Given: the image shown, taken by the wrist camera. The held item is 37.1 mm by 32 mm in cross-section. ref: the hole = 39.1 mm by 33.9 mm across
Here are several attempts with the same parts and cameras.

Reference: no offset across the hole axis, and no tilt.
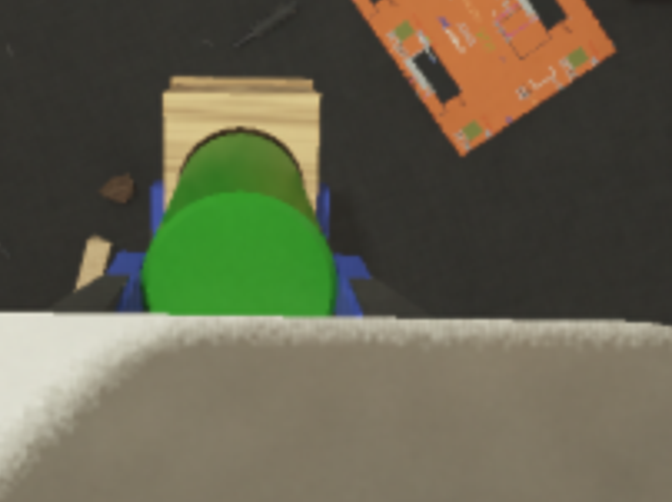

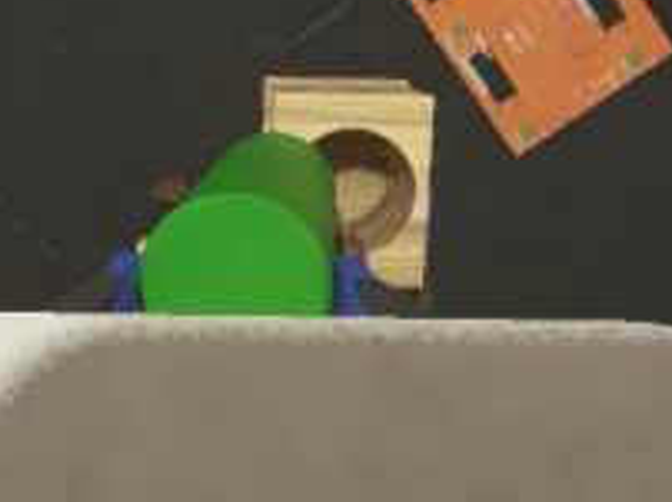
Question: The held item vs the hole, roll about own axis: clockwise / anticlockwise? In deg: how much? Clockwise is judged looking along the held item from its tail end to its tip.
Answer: 13 degrees anticlockwise
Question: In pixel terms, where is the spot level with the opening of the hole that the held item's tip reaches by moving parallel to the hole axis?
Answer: (273, 191)
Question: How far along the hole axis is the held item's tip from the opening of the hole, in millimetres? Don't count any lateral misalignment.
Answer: Can't tell exactly when looking along the axis: about 0 to 7 mm. A look from the side would settle it.

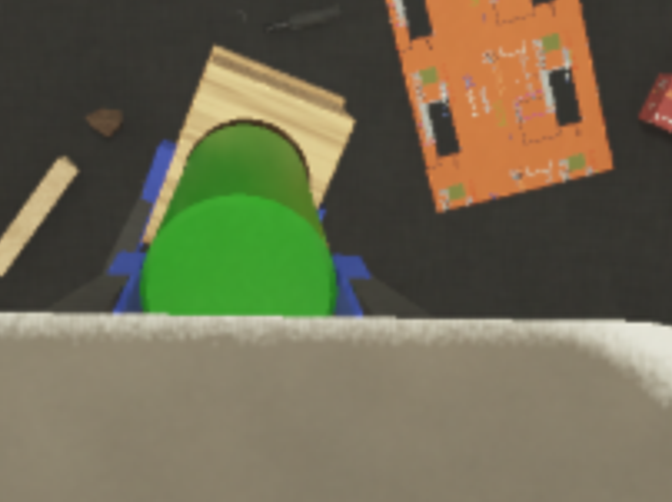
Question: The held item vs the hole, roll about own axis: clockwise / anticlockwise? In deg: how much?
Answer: 0 degrees
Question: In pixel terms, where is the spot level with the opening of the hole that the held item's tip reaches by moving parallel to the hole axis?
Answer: (244, 182)
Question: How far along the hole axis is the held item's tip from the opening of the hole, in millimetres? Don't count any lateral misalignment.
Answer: Can't tell exactly when looking along the axis: about 0 to 10 mm. A look from the side would settle it.
